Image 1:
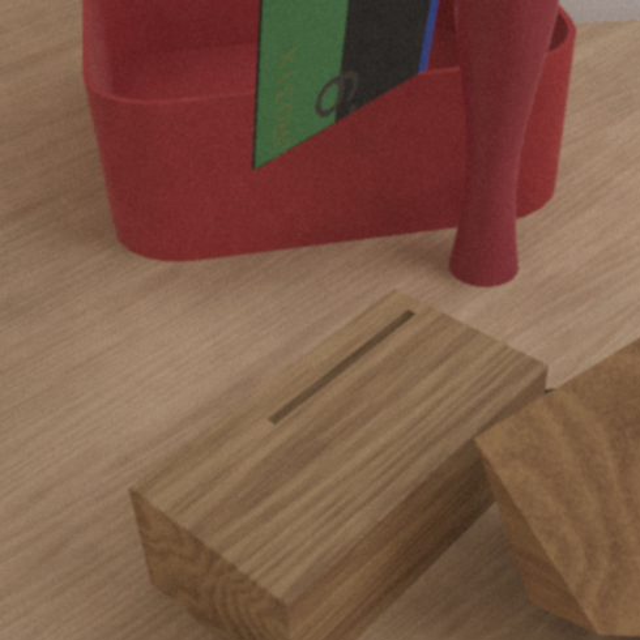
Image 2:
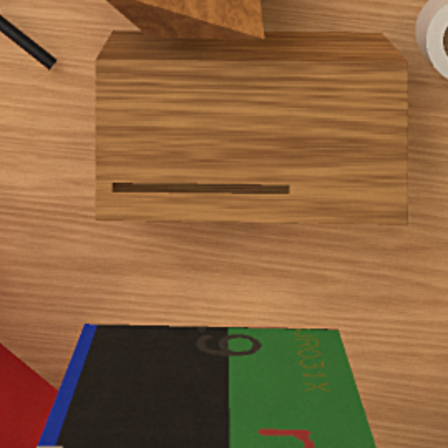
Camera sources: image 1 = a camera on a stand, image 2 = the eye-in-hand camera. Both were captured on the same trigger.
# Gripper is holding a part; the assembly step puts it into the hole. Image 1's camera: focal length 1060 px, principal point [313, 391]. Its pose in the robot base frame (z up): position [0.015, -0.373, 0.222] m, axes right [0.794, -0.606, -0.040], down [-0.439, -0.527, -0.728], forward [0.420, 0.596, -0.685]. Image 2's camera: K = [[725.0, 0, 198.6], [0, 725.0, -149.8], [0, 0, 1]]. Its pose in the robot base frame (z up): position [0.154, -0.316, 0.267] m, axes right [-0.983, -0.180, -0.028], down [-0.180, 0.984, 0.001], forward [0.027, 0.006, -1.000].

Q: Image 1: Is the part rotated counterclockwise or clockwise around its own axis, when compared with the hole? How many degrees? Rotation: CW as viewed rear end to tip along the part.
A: 0°
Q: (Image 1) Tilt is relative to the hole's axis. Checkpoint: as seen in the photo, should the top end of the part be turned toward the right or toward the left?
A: left
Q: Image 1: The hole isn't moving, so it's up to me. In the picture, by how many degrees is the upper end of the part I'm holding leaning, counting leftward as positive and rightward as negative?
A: -7°
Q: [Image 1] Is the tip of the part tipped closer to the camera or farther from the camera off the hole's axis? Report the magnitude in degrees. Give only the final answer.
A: Farther, 6°
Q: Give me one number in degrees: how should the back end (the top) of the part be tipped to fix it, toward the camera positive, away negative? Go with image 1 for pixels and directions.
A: -6°
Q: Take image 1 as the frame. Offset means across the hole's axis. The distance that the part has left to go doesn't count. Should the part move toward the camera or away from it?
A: away
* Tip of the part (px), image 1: [344, 116]
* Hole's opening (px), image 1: [345, 363]
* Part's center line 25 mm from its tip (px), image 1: [357, 5]
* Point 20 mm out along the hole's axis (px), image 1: [343, 303]
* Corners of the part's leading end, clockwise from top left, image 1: [256, 166], [418, 70], [422, 72], [259, 168]
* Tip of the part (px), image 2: [210, 328]
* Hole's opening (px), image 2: [200, 188]
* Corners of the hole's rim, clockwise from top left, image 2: [112, 182], [289, 184], [289, 194], [112, 192]
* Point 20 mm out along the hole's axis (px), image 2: [198, 220]
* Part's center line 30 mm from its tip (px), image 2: [207, 413]
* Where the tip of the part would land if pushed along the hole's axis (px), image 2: [213, 172]
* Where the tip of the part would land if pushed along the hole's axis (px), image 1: [350, 380]
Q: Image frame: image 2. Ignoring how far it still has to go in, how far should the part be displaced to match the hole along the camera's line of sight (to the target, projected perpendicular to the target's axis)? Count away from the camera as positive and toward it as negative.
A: +5.4 mm
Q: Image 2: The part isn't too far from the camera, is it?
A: No, it isn't.
